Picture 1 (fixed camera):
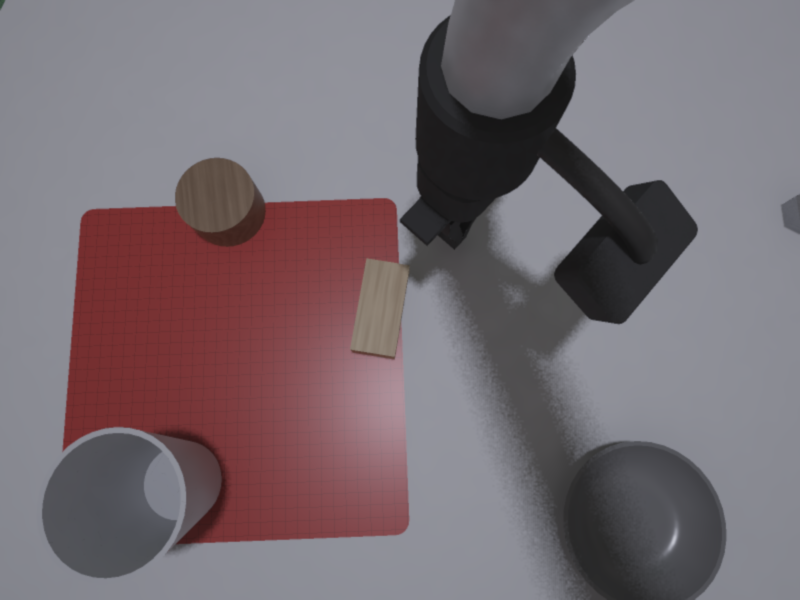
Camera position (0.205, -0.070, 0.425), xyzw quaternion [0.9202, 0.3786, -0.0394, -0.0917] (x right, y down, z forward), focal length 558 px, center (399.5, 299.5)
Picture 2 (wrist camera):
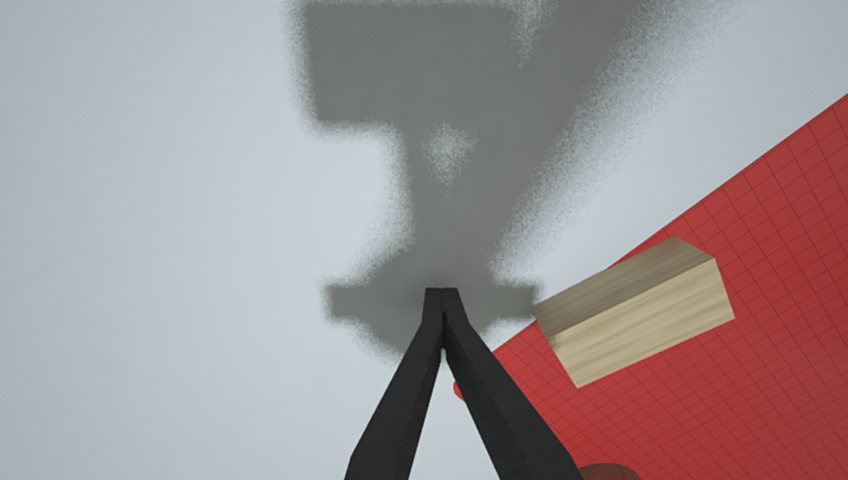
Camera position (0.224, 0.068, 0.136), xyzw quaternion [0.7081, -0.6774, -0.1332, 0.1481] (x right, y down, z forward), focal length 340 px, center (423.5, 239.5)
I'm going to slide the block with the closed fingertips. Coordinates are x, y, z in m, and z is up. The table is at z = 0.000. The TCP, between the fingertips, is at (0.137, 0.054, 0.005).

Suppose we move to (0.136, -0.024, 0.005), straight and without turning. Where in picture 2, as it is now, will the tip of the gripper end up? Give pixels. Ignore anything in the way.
(609, 312)

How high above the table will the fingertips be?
0.005 m

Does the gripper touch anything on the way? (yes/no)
yes
